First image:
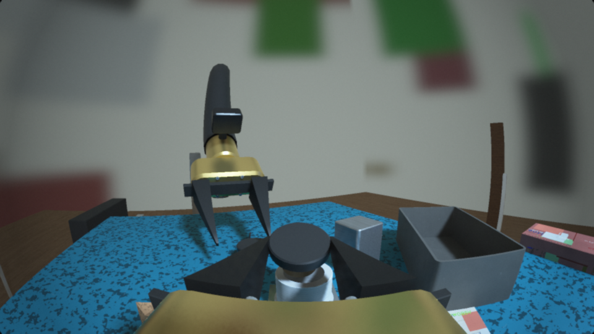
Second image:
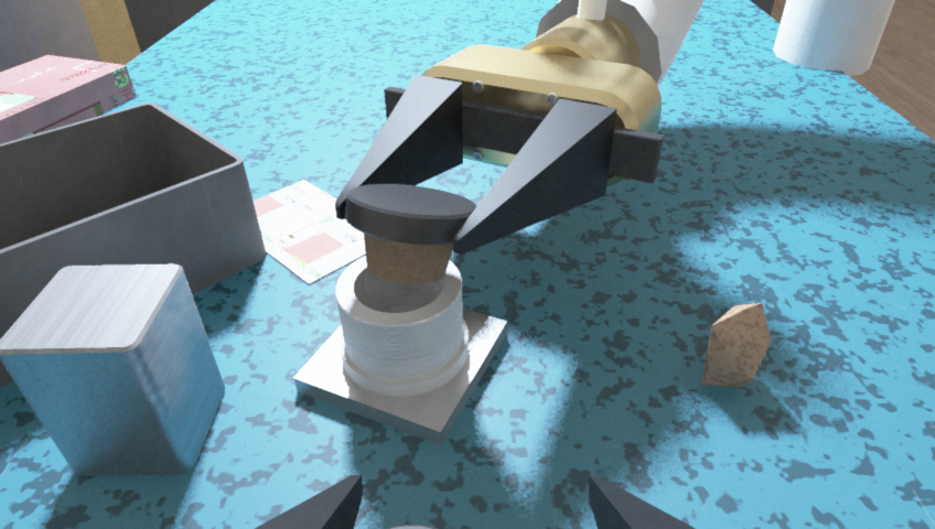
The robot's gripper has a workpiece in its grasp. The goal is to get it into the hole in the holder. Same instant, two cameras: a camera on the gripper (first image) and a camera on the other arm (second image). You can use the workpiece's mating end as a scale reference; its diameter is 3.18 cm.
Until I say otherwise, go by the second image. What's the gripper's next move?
Tilt the workpiece's top 11 deg to the left and 17 deg toward the viewer, pivoting on its leading end. Shift the workpiece 3.0 mm to the left and 2.1 mm away from the viewer. Then slide it straight in.
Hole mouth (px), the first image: (303, 271)
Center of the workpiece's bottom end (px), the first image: (299, 264)
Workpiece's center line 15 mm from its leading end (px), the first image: (299, 250)
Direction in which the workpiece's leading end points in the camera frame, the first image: [-0.01, 0.92, 0.38]
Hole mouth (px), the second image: (399, 283)
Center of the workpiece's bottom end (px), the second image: (406, 269)
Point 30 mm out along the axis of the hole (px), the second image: (392, 212)
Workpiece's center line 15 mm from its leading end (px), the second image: (410, 228)
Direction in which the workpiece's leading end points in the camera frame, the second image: [-0.13, 0.94, 0.31]
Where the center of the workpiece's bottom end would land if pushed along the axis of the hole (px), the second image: (407, 285)
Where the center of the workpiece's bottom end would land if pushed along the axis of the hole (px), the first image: (299, 271)
